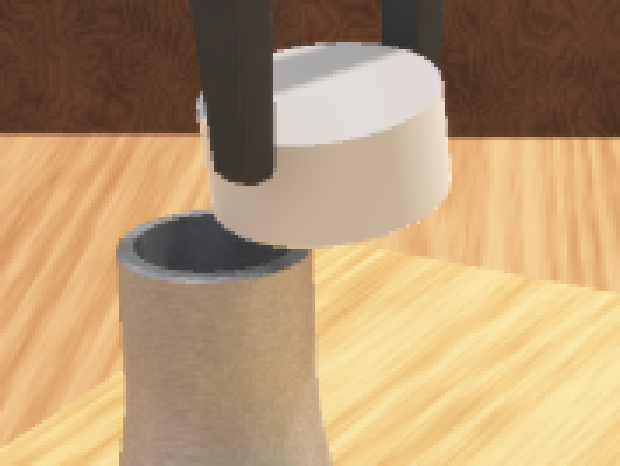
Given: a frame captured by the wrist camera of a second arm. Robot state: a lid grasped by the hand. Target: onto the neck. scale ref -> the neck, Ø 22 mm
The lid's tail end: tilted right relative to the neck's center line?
No
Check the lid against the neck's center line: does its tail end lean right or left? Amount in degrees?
5 degrees left
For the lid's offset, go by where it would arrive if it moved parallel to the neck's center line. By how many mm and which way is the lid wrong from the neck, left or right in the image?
13.2 mm right
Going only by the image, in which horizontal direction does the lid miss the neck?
Rightward
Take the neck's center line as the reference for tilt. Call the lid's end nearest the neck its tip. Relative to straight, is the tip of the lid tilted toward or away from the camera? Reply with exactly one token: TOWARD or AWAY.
AWAY
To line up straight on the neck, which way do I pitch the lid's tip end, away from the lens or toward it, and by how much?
Toward the lens, 6°
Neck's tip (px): [214, 242]
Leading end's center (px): [331, 192]
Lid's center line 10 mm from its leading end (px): [321, 110]
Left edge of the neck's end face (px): [119, 245]
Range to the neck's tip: 24.1 cm
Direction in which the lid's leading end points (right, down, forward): [0.11, 0.89, 0.45]
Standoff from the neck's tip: 5.3 mm
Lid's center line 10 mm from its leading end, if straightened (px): [329, 106]
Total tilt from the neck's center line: 8 degrees
